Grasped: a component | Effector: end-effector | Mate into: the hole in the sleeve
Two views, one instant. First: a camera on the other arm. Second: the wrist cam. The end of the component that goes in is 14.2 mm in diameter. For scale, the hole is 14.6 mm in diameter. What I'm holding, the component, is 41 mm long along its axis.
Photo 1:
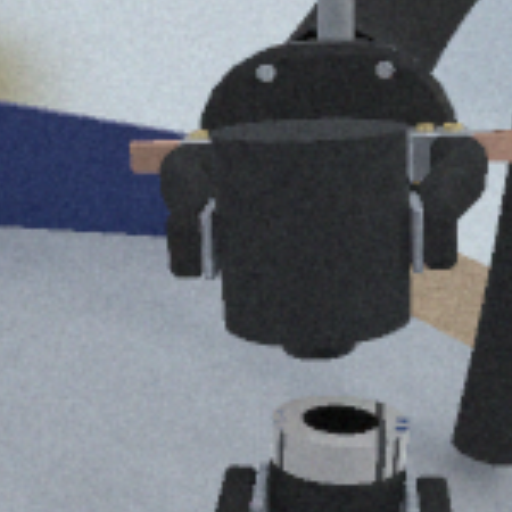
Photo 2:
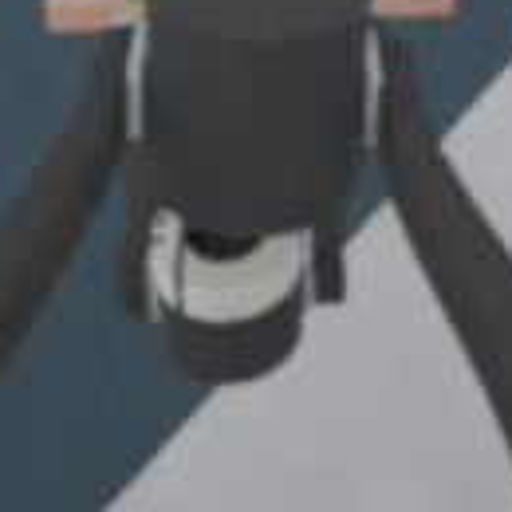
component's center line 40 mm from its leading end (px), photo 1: (309, 132)
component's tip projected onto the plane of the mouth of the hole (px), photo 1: (316, 408)
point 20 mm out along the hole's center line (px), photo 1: (347, 316)
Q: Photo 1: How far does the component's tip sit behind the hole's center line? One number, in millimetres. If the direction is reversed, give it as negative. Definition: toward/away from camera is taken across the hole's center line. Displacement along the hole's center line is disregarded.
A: 4.6
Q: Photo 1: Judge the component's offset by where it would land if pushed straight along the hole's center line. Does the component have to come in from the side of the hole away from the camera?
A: Yes
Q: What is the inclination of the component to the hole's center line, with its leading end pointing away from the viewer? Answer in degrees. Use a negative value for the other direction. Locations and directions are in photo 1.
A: 2
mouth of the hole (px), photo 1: (340, 419)
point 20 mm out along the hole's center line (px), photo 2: (217, 139)
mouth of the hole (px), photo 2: (225, 231)
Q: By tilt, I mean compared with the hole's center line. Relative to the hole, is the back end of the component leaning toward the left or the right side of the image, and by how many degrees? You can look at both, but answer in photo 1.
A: Toward the left side, 6 degrees
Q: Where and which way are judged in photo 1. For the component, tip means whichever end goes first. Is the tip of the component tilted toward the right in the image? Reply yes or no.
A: yes
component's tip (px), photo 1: (319, 348)
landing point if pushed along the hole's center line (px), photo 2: (252, 250)
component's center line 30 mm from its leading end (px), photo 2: (256, 38)
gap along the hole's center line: 12.2 mm
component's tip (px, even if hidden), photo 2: (248, 194)
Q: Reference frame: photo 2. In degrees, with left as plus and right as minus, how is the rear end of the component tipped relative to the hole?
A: -6°
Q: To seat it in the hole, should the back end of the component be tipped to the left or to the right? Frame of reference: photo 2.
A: left
